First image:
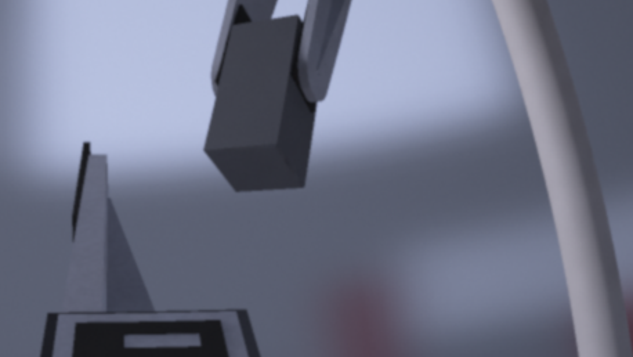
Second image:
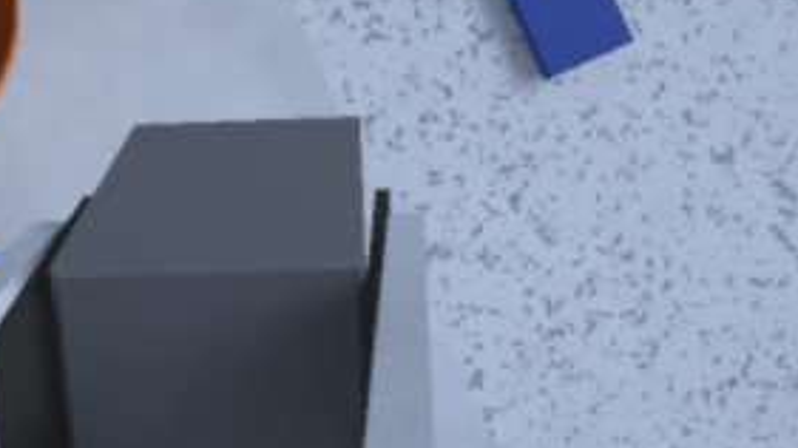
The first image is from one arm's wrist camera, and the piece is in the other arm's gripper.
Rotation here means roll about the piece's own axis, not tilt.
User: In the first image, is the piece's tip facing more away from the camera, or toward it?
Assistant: toward
